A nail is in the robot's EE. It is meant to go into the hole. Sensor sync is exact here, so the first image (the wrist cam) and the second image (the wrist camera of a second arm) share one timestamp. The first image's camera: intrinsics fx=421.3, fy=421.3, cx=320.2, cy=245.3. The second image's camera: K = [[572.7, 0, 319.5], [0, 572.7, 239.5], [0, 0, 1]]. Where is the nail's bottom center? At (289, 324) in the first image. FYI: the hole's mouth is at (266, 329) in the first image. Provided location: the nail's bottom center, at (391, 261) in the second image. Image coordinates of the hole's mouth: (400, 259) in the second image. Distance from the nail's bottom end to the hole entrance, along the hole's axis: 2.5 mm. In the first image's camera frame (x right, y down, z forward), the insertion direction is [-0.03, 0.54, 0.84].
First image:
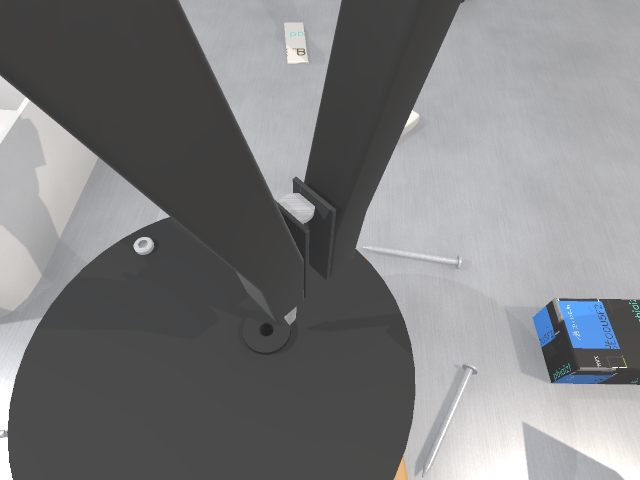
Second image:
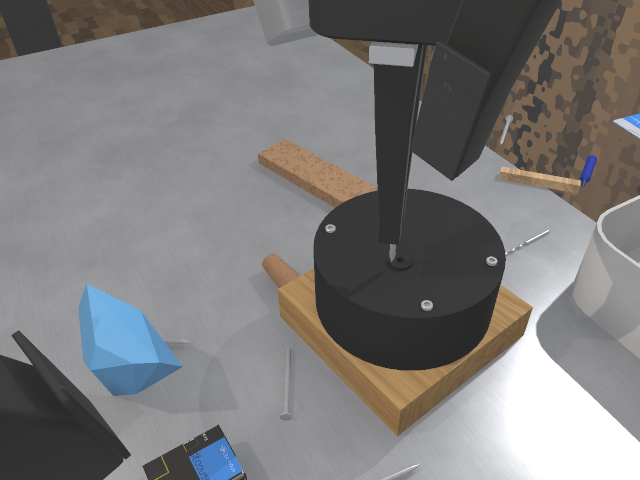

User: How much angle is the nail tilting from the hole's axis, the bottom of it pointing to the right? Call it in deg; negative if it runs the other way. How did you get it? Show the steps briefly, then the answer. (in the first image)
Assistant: Bottom at (289, 324)
50 mm back along its center line: (296, 210)
If it were straight, that would be at (282, 221)
The difference has a component of 15.8 px to the right
At about 5.31 px/mm, that's 15.8 / 5.31 = 3.0 mm
Its upper end leans asin(3.0 / 50) = 3° that way, so its bottom points to the left
Final answer: -3

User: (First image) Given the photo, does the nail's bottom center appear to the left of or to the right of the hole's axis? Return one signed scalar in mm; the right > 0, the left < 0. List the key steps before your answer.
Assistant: Bottom at (289, 324), hole at (266, 329)
Gap along the axis ≈ 2.5 mm
Pushed straight in, it lands at (290, 327)
Its miss has a component of 23.4 px to the right
Scale that way ≈ 3.47 px/mm
Offset = 23.4 / 3.47 = 6.7 mm
Final answer: 6.7

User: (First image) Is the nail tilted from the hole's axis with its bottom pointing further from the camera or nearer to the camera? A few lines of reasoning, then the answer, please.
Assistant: If it were straight, the nail would be seen about 22° from end-on
It's seen about 25° from end-on
Its upper end leans 25 - 22 = 3° further from the camera, so its bottom points nearer to the camera
Final answer: Nearer
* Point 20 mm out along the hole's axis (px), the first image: (260, 299)
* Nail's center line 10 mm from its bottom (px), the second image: (392, 249)
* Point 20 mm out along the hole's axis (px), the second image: (402, 232)
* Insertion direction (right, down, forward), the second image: [0.02, 0.74, 0.67]
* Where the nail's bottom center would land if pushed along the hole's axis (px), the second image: (391, 264)

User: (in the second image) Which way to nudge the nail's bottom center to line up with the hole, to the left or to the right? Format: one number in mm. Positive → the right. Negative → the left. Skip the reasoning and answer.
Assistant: 4.6

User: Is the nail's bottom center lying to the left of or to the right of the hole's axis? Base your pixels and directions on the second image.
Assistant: Left

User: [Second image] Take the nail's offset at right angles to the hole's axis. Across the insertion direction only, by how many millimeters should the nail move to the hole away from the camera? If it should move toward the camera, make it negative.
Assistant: +5.0 mm

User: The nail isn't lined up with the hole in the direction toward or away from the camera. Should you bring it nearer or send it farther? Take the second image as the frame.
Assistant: Farther
